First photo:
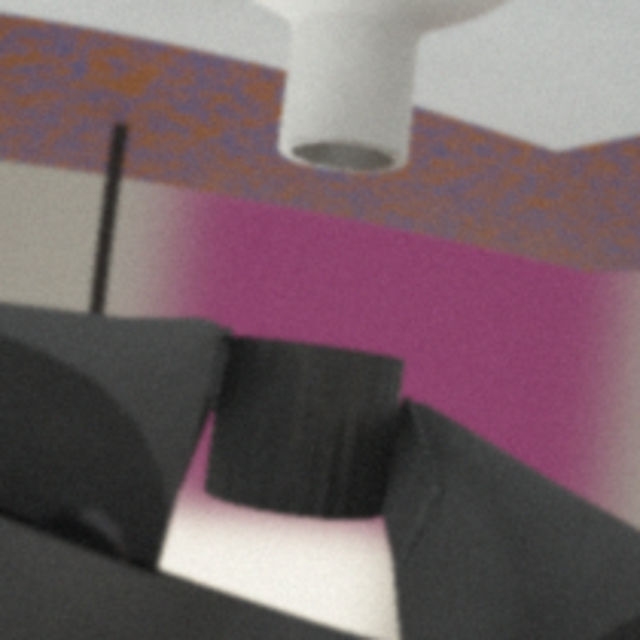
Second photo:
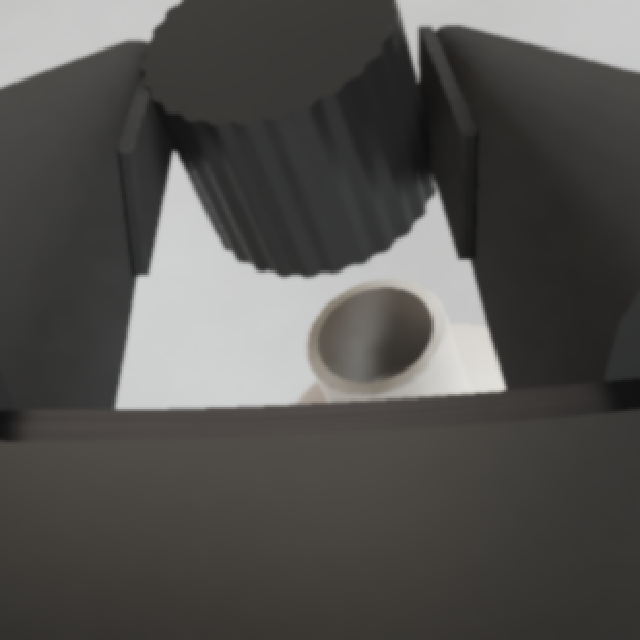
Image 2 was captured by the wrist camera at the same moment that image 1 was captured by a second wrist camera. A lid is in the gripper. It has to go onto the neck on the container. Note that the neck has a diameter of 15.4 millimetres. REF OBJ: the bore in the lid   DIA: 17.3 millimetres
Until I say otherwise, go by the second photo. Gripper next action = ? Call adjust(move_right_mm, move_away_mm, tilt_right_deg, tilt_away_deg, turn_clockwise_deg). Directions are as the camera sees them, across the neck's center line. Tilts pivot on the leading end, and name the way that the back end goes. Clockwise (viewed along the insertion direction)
adjust(-0.8, 0.7, -1, 2, 0)

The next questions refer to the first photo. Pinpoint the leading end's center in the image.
[314, 347]

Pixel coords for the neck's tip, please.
[342, 157]

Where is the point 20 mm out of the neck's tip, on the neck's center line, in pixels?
[324, 322]

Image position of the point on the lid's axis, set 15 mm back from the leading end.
[297, 475]

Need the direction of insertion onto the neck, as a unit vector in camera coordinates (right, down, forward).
[0.11, -0.99, -0.05]

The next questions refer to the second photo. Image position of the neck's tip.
[375, 333]

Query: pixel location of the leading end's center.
[322, 184]

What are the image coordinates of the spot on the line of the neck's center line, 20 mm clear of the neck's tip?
[322, 205]

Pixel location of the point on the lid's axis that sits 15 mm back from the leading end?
[277, 60]

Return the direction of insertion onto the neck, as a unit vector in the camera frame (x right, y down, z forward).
[0.29, 0.75, 0.60]

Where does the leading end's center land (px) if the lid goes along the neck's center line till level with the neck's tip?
[383, 335]

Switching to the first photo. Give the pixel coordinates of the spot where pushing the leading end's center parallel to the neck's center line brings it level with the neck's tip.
[336, 155]
